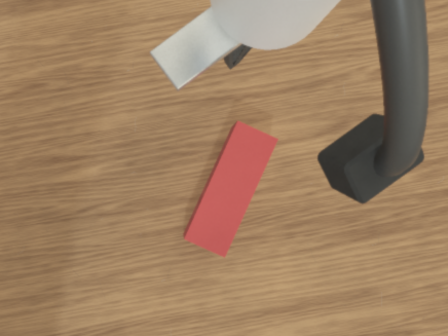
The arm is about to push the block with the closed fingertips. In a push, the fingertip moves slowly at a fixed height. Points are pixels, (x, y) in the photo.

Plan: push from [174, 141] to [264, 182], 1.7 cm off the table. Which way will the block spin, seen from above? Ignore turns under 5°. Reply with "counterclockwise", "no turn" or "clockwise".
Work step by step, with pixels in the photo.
In the photo, it goes mostly right.
The center of mass is at [228, 188].
The push's line passes above the center of mass.
Pushing right, above the center of mass, turns it clockwise.
Answer: clockwise
